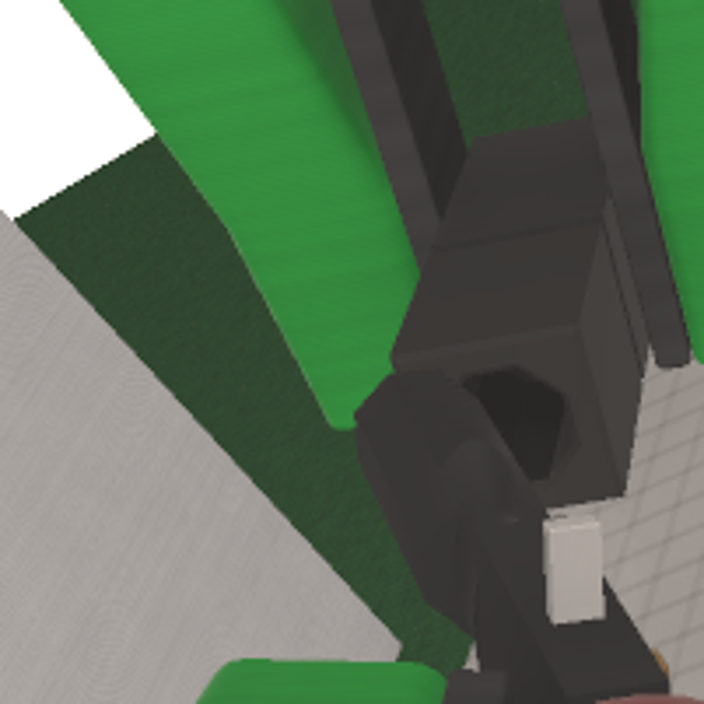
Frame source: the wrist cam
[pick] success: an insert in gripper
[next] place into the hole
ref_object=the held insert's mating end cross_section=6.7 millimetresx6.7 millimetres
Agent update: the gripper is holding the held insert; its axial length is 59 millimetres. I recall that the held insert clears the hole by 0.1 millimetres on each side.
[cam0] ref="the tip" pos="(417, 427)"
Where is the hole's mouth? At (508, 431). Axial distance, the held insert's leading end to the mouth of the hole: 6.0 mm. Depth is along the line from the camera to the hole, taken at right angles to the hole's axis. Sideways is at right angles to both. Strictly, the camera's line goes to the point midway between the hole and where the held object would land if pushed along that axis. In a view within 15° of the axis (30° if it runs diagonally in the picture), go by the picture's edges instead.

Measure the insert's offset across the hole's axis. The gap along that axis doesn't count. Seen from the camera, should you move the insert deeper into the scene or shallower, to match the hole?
Deeper
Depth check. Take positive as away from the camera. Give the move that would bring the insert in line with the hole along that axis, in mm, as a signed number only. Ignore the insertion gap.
+1
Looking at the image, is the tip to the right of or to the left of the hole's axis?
Left
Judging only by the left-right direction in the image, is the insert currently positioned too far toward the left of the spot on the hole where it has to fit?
Yes
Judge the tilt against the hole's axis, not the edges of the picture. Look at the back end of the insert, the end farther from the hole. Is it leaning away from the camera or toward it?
Toward it
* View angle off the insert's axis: 25 degrees
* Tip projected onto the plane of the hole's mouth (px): (432, 382)
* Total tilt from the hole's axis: 20 degrees
